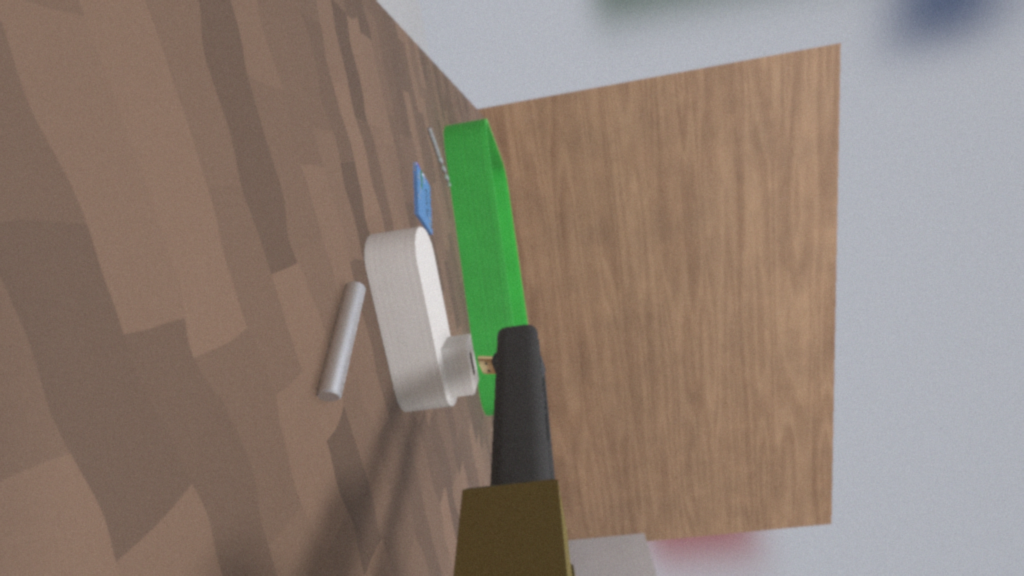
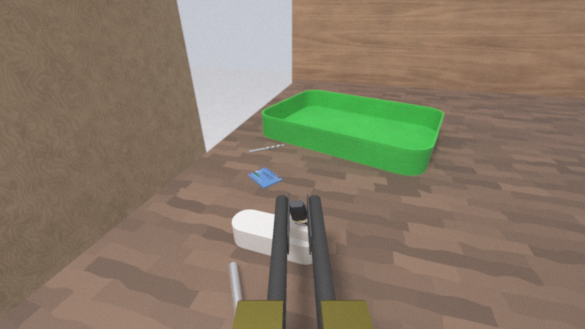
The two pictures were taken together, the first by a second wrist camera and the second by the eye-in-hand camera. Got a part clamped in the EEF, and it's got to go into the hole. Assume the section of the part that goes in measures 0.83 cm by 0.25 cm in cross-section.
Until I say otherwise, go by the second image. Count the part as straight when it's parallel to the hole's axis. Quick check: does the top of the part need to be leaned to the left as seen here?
No.
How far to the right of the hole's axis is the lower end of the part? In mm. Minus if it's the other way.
-0.6
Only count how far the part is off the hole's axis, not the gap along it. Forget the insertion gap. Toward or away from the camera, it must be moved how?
Away from the camera
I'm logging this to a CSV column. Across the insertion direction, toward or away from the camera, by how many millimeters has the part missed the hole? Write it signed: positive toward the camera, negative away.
2.4
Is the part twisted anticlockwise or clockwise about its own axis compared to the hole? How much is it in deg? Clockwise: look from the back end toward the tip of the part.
Anticlockwise, 18°
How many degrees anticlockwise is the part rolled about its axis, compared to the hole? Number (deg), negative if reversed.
18
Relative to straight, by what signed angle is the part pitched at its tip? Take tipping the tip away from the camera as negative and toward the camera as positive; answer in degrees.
-21°
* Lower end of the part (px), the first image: (481, 364)
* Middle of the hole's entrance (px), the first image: (472, 363)
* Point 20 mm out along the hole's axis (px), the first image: (522, 356)
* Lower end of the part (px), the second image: (300, 221)
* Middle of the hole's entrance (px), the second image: (301, 223)
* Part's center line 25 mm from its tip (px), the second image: (296, 203)
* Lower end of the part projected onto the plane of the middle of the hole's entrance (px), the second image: (300, 225)
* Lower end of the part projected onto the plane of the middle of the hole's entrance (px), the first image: (471, 366)
